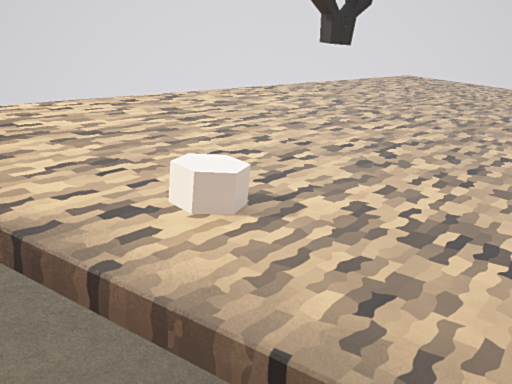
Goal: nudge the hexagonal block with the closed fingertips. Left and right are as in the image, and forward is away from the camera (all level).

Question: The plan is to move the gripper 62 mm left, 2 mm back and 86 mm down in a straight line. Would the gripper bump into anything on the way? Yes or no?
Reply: No
